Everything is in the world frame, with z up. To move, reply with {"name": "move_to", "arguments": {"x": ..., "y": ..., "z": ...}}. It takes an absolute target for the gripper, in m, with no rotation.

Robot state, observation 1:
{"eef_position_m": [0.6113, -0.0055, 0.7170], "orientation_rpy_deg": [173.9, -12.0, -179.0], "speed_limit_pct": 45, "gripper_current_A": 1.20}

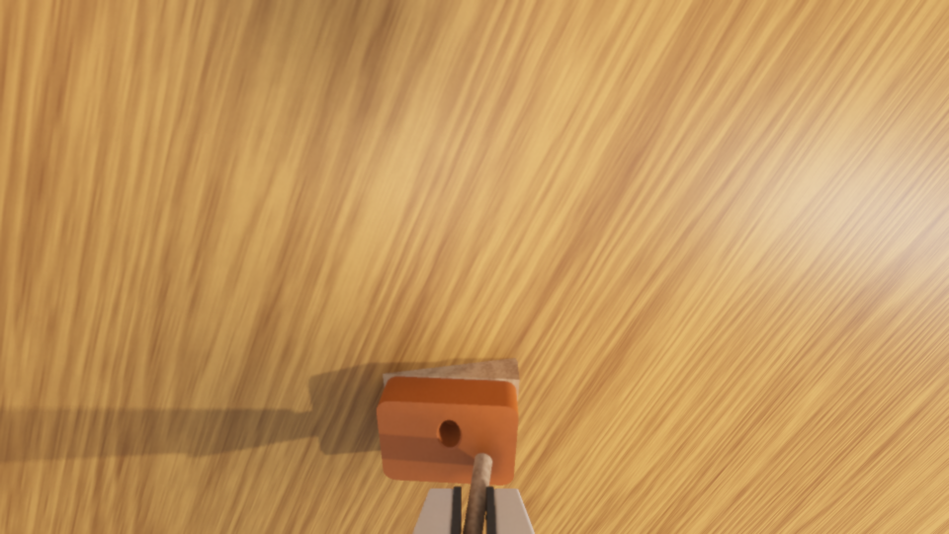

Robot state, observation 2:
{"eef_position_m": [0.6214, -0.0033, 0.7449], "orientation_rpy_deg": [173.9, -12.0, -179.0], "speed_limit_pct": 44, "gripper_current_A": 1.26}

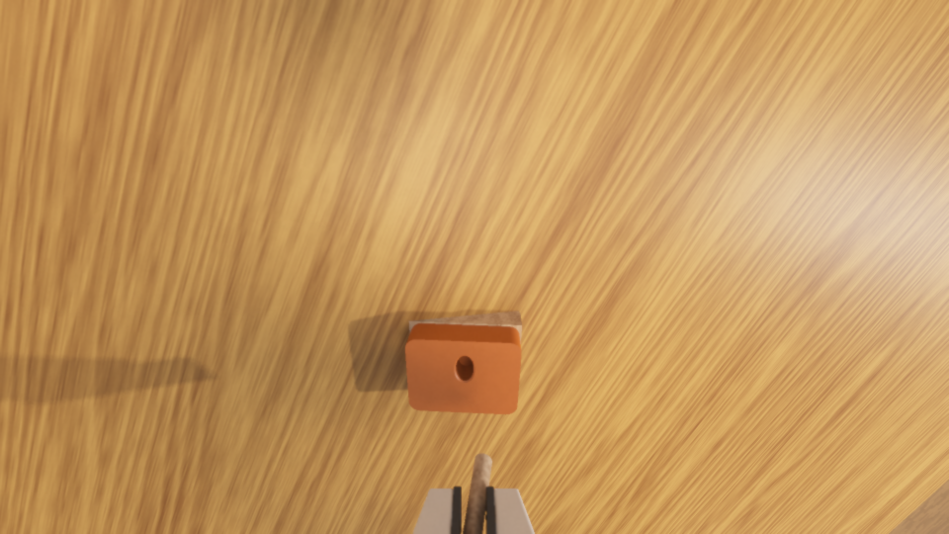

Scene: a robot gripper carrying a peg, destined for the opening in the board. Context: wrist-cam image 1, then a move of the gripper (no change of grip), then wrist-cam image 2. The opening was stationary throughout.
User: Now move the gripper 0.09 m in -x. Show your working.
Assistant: Now at [0.6214, -0.0033, 0.7449]
Move by [-0.0900, 0.0000, 0.0000]
x: 0.6214 - 0.0900 = 0.5314
y: -0.0033 + 0.0000 = -0.0033
z: 0.7449 + 0.0000 = 0.7449
=> {"name": "move_to", "arguments": {"x": 0.5314, "y": -0.0033, "z": 0.7449}}

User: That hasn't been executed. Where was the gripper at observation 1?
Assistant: [0.6113, -0.0055, 0.7170]
